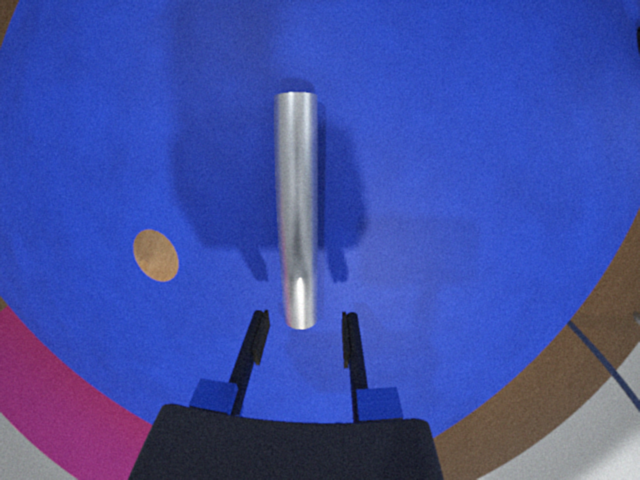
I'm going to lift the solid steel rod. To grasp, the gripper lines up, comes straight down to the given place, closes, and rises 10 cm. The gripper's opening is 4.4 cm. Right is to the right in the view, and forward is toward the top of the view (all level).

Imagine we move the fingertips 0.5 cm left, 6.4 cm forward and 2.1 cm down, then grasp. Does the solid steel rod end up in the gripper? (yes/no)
yes

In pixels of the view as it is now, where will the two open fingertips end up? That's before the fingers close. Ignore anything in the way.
(259, 205) and (335, 205)

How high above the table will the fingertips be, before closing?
0.9 cm
